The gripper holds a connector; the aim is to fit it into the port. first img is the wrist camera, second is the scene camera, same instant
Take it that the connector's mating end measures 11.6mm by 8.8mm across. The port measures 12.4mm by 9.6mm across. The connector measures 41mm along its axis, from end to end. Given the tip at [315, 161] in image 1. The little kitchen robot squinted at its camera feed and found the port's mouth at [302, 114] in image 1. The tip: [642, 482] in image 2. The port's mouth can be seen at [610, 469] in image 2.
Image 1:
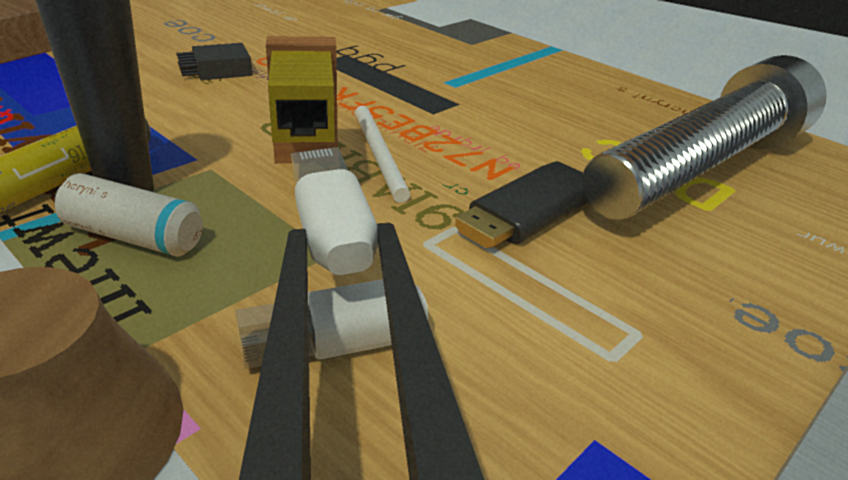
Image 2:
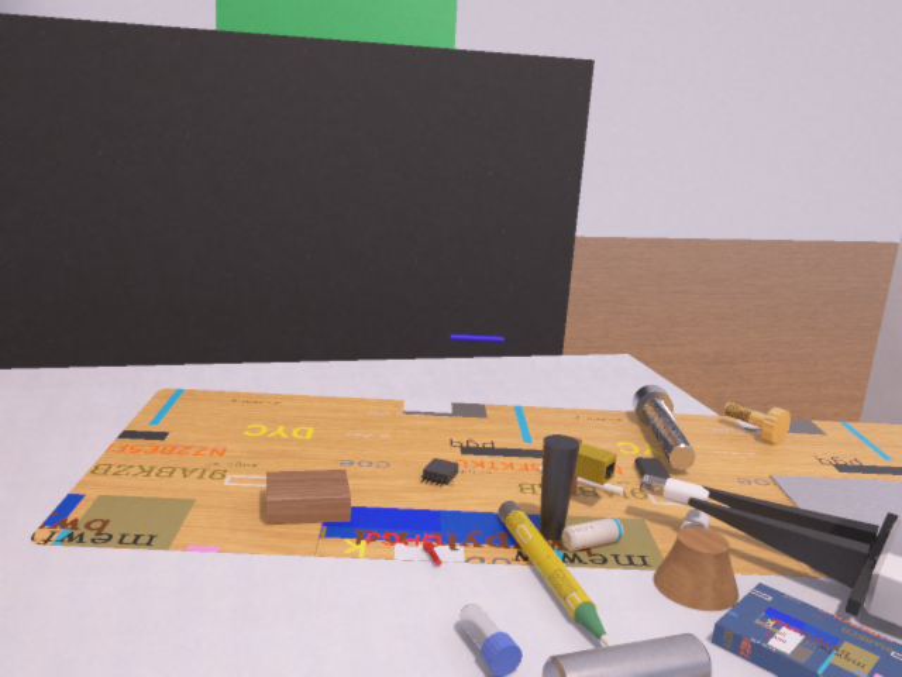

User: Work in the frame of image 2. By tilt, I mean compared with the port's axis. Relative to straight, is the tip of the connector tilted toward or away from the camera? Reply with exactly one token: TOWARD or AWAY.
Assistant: TOWARD
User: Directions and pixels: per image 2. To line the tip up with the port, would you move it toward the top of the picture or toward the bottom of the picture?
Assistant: up
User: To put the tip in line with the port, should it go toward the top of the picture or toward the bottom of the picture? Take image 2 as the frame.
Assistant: up
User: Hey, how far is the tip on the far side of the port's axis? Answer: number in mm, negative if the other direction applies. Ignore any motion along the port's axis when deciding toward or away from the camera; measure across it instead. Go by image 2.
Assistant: +4.2
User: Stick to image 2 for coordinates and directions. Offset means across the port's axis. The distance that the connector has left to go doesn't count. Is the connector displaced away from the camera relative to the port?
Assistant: Yes
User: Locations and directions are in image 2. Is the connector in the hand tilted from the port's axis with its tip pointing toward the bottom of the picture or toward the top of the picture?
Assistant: down
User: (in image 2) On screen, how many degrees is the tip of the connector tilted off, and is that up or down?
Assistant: 4°, down
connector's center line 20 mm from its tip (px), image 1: [330, 203]
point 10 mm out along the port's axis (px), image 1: [302, 131]
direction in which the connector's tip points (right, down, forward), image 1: [-0.30, -0.57, 0.77]
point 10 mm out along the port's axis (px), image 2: [624, 474]
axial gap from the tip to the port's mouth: 21.3 mm
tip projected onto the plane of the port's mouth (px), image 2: [611, 472]
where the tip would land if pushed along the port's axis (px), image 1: [314, 124]
